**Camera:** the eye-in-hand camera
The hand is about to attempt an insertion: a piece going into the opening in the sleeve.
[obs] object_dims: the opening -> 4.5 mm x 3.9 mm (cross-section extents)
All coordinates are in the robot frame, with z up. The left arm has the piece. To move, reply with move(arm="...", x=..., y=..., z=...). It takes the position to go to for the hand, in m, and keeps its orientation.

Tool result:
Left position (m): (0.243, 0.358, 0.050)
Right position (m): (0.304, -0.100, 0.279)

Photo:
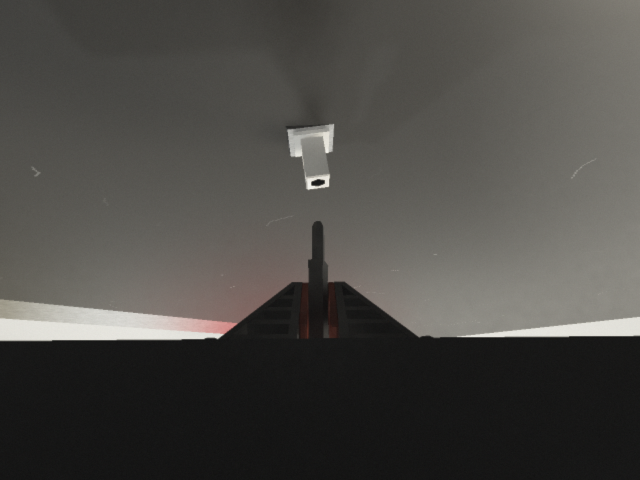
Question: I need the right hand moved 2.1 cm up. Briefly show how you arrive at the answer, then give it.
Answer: Now at (0.304, -0.100, 0.279)
Move by (0.000, 0.000, 0.021)
x: 0.304 + 0.000 = 0.304
y: -0.100 + 0.000 = -0.100
z: 0.279 + 0.021 = 0.300
So: move(arm="right", x=0.304, y=-0.100, z=0.300)
